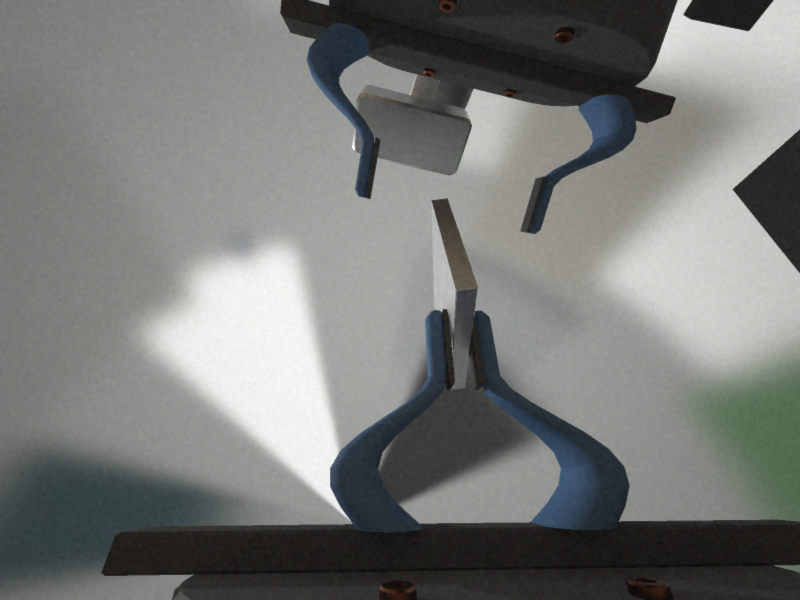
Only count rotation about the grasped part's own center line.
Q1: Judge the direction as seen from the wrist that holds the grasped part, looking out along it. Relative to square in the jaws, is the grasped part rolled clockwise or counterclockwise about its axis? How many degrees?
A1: Counterclockwise, 7°
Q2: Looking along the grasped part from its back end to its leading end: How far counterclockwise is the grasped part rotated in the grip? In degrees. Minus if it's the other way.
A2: 7
